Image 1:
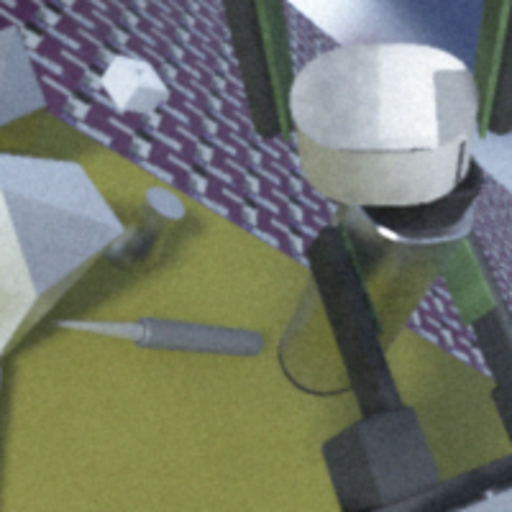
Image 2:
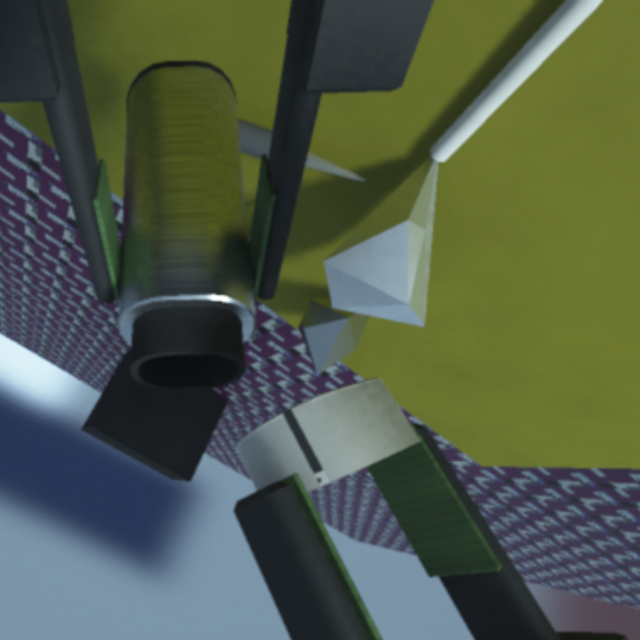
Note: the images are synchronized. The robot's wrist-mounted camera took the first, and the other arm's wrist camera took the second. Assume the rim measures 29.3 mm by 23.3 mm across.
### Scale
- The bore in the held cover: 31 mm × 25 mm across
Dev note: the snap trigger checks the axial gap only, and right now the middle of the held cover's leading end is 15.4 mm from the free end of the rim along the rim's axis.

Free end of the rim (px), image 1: (432, 163)
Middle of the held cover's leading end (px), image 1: (384, 150)
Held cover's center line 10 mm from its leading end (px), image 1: (384, 114)
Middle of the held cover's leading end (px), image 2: (307, 414)
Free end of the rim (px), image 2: (188, 372)
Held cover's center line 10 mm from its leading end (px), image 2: (329, 455)
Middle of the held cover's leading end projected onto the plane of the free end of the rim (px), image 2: (299, 351)
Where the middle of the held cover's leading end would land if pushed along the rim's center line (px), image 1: (360, 201)
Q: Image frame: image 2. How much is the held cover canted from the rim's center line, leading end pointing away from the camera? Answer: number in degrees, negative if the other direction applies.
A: -5
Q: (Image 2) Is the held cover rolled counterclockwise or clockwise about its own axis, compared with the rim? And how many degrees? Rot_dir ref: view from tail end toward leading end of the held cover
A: 25 degrees clockwise
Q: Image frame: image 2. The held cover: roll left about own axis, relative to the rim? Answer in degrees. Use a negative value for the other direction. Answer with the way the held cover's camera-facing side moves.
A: -25
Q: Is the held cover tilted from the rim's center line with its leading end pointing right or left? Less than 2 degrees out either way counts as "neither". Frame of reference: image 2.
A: Left
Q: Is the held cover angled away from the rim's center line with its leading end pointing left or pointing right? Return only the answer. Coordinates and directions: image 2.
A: Left
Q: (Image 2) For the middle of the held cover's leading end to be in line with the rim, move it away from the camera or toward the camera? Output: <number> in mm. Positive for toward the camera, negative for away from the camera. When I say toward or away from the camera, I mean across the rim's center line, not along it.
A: -6.5
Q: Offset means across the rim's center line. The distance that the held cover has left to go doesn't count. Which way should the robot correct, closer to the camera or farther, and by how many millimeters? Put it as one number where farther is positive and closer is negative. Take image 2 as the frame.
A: +6.5 mm
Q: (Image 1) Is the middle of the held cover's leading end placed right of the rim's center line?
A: No
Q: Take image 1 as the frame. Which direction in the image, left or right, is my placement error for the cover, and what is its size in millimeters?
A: Left, 11.1 mm
